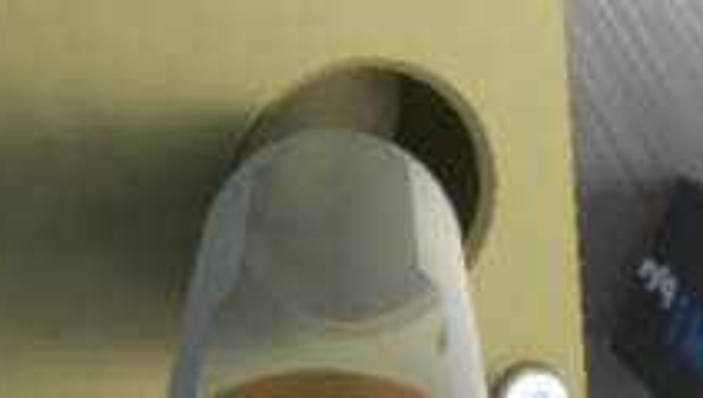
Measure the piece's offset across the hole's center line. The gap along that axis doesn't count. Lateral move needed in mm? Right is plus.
4.1 mm
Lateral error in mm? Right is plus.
-4.1 mm
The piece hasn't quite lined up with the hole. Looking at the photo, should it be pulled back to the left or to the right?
It should be pulled back to the right.
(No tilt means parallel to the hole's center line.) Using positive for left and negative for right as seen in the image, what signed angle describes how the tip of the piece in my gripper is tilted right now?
-15.2°
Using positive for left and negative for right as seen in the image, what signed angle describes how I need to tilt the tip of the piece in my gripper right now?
15.2°
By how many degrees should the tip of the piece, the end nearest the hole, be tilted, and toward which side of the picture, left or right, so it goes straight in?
15.2° to the left
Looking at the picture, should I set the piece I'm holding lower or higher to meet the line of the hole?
higher
